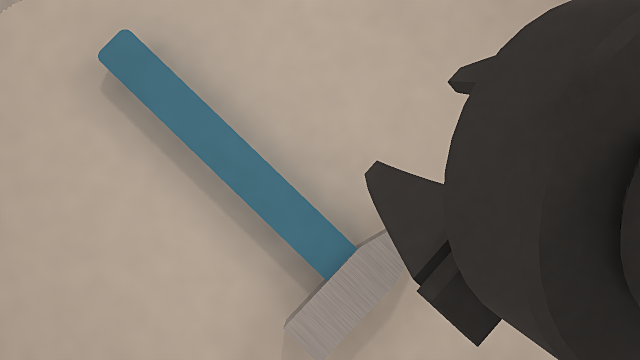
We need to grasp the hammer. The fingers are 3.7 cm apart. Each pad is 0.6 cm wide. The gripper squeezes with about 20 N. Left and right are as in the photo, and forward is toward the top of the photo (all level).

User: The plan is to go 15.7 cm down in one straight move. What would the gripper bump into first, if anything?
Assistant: Nothing
